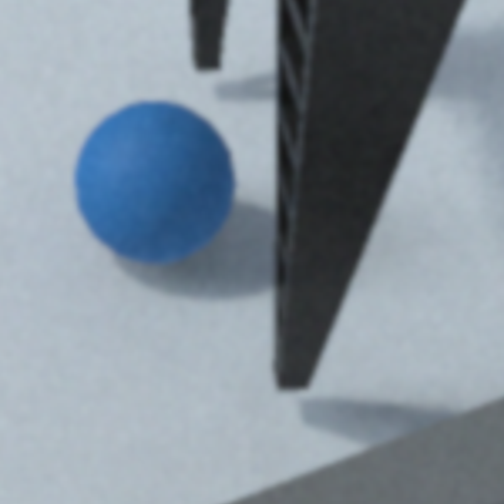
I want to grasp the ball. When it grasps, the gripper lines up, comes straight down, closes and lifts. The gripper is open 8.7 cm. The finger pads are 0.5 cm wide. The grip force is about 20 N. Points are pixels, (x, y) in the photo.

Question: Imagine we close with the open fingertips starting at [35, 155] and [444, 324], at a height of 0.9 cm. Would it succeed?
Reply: Yes.
